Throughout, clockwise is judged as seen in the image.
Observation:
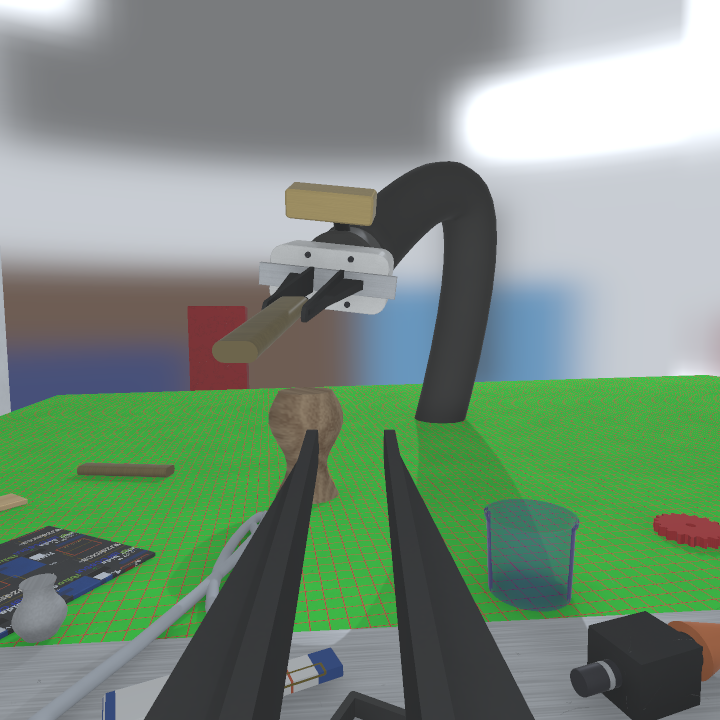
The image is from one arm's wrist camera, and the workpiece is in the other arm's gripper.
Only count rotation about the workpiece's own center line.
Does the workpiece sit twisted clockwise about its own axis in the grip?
no
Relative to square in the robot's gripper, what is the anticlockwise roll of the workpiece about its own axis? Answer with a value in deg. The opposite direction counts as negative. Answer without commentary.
7
